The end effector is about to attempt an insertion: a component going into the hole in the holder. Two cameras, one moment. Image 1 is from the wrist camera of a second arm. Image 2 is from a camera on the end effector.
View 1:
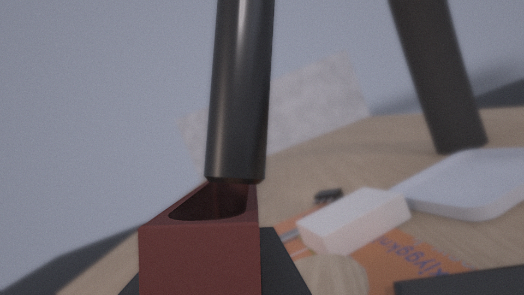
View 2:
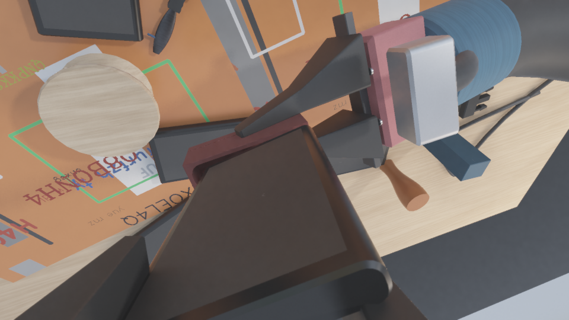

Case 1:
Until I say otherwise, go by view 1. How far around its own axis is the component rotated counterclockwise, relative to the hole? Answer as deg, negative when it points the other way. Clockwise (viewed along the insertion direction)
+6

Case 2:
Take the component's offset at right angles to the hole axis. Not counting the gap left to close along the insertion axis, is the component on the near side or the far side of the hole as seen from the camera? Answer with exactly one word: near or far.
near

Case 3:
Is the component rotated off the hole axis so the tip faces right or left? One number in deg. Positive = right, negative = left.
-6

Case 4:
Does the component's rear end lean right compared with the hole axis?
Yes

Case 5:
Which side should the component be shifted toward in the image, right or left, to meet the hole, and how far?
Left, 2 mm

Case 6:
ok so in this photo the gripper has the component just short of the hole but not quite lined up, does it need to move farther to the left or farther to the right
farther to the left

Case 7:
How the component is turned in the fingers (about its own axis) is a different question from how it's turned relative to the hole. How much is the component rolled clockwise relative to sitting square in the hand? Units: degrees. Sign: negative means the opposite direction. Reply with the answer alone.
-24

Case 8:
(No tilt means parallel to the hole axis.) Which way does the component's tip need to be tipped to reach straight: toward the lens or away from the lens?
Away from the lens, by 6°.
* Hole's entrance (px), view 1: (223, 190)
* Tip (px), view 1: (230, 180)
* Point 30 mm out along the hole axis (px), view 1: (220, 82)
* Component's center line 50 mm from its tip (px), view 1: (242, 1)
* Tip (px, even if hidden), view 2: (259, 154)
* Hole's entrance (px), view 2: (251, 159)
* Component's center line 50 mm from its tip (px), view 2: (253, 196)
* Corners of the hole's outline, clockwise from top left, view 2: (188, 168), (304, 127), (311, 150), (199, 190)
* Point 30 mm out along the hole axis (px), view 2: (255, 184)
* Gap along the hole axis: 3 mm
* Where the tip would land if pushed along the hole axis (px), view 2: (258, 152)
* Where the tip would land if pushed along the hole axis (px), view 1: (230, 192)

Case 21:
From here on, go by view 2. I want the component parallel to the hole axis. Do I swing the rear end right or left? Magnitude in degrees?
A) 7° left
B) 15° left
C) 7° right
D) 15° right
C
